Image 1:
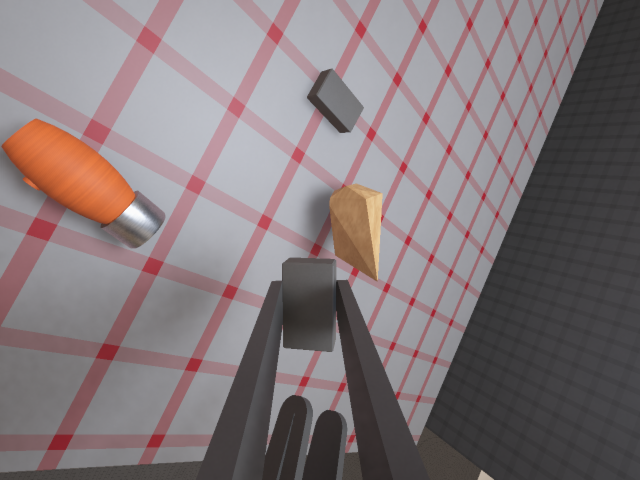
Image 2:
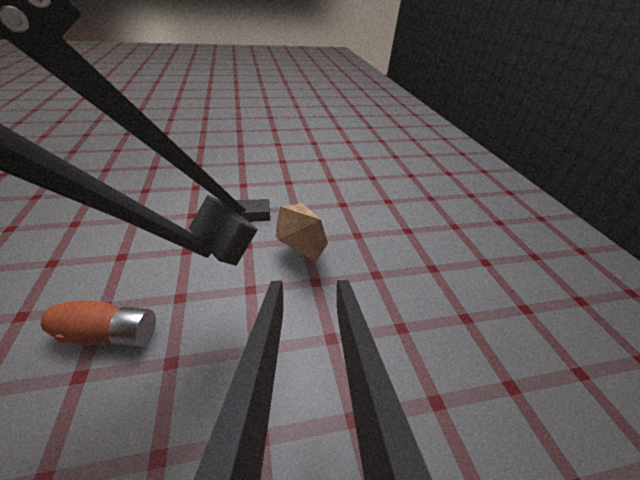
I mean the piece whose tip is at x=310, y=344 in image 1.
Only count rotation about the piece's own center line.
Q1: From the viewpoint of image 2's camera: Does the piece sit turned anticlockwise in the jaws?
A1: Yes

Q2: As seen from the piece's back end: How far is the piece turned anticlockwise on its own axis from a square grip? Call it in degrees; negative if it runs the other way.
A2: -10.6
